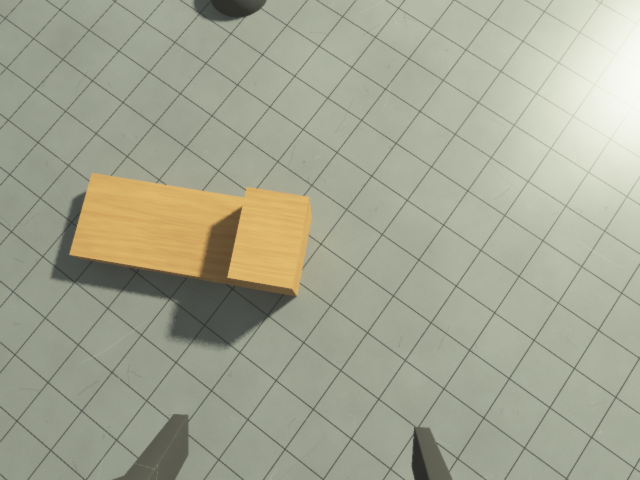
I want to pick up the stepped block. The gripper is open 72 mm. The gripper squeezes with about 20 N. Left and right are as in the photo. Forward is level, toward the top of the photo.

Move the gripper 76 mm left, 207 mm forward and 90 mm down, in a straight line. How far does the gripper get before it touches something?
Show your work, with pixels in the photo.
Path of the gripper's tip: [299, 441] to [181, 32]
Height above the table: 121 mm to 31 mm
Nothing is in the way.
Answer: All the way

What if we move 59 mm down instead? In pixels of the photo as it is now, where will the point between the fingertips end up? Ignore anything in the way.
[308, 418]

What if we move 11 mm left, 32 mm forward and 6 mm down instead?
[268, 339]

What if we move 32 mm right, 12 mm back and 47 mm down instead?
[387, 452]

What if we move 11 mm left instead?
[266, 441]

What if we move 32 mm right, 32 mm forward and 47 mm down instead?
[382, 341]

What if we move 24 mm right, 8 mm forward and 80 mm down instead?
[360, 395]

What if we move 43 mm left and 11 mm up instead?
[154, 446]
